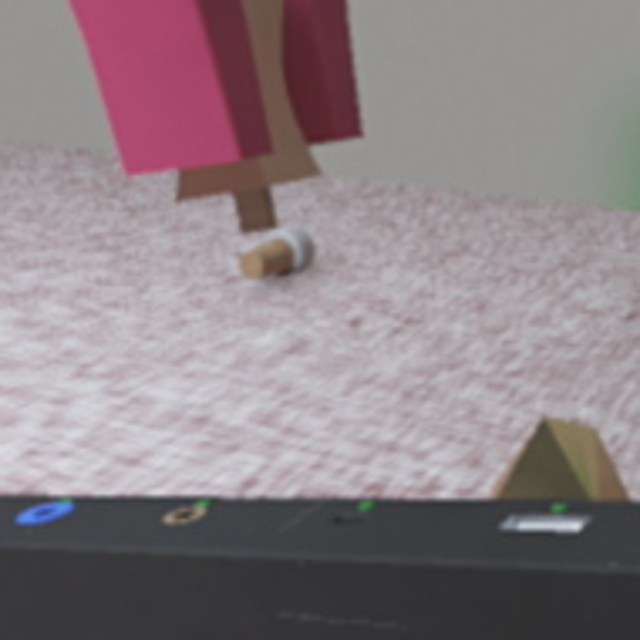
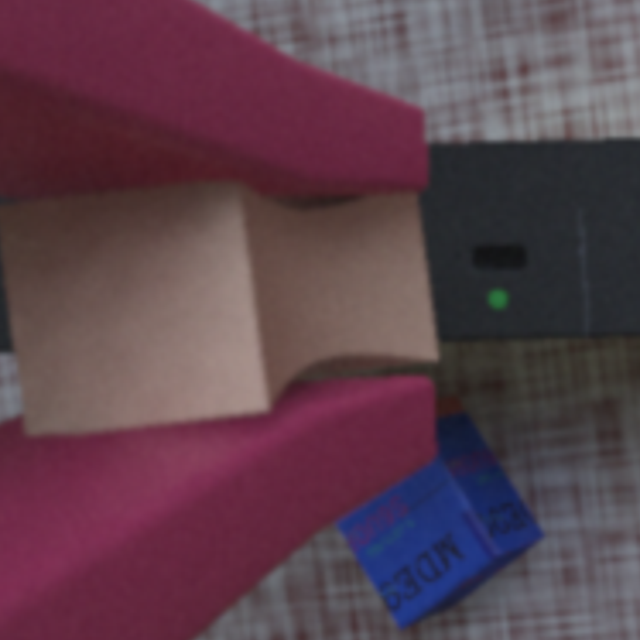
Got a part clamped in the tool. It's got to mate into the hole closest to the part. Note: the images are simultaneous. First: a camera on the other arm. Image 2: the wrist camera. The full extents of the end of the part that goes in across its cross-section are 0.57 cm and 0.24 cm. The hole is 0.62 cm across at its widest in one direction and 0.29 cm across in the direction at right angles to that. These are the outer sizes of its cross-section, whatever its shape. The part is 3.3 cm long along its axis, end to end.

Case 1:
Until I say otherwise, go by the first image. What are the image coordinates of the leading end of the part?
x=260, y=231
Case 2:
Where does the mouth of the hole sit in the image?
x=349, y=518
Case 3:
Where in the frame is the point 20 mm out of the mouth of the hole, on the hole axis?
x=323, y=390
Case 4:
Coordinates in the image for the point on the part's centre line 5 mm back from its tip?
x=252, y=196
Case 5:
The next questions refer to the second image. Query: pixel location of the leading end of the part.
x=365, y=275
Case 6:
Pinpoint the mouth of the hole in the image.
x=498, y=258
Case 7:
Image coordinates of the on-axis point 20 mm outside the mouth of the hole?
x=423, y=265
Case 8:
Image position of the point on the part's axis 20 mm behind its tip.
x=241, y=293
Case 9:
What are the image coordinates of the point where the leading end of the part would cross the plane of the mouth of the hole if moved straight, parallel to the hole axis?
x=545, y=257
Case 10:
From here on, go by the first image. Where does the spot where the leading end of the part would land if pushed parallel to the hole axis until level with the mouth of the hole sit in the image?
x=320, y=518
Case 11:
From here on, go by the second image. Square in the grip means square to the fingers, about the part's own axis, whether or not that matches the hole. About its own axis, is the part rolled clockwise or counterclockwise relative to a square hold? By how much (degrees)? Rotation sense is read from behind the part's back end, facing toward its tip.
5 degrees counterclockwise
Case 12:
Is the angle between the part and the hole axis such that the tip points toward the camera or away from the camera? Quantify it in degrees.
1 degree away
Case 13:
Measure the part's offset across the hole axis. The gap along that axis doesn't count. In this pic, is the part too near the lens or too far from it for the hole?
Too near
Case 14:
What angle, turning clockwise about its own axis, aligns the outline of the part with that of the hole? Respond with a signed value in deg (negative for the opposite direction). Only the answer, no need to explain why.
5
